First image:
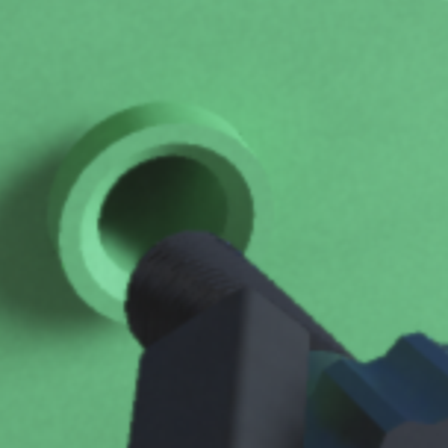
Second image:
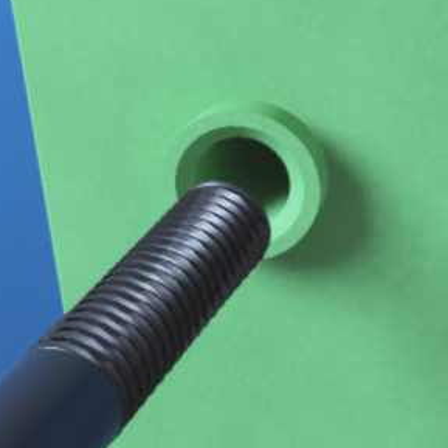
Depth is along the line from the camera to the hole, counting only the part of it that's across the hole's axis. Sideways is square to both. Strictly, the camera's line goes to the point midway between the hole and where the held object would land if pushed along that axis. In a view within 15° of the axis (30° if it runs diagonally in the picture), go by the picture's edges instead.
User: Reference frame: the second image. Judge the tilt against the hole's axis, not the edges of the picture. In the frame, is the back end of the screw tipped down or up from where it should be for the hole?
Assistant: down
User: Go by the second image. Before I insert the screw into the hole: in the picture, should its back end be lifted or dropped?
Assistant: Lifted
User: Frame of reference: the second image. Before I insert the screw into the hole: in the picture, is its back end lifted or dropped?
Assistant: Dropped
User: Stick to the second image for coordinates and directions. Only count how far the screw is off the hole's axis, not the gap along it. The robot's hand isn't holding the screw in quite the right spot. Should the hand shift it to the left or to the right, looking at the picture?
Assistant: It should shift it to the left.
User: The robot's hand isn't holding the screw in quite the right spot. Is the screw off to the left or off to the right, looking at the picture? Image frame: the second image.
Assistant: It's off to the right.
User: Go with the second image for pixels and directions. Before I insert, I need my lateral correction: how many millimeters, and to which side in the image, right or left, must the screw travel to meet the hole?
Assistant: 1.6 mm, left
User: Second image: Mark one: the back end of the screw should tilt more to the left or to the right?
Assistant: right
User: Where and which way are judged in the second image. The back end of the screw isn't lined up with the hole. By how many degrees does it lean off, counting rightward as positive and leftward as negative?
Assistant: -8°
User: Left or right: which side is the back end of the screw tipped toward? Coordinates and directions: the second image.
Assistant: Left
